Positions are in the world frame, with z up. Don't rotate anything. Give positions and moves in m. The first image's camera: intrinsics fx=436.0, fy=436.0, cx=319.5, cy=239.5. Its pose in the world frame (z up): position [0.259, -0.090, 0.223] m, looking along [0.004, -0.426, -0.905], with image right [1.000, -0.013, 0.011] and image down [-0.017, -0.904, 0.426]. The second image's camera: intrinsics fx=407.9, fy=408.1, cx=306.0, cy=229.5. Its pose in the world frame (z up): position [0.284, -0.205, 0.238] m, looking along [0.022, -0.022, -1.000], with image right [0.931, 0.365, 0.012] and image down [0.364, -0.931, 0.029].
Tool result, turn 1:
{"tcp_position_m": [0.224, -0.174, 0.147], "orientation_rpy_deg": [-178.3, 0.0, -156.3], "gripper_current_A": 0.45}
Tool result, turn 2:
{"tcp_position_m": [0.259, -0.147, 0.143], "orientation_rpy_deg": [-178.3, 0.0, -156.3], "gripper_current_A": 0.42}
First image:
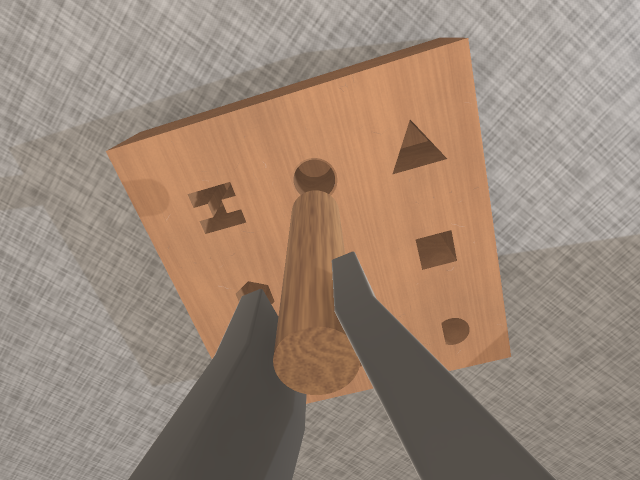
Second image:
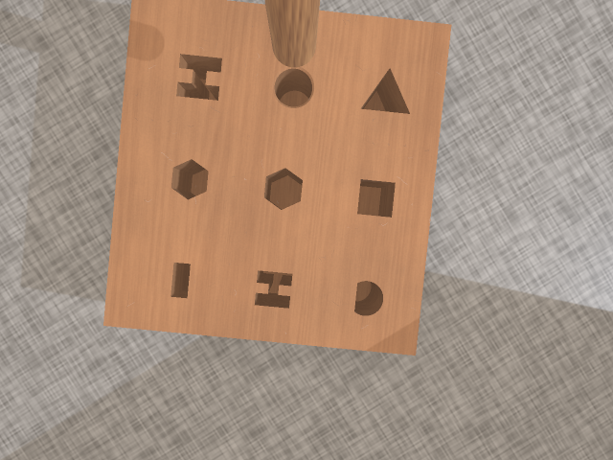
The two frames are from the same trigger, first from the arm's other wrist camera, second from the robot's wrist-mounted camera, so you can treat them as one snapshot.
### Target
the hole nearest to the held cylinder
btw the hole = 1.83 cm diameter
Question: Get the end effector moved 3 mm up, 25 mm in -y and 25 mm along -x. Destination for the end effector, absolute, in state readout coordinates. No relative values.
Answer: [0.234, -0.172, 0.146]

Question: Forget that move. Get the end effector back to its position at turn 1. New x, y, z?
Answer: [0.224, -0.174, 0.147]

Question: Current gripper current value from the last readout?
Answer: 0.42 A

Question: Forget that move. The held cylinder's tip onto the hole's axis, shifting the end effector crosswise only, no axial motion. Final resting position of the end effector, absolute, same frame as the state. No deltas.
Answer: [0.259, -0.149, 0.143]
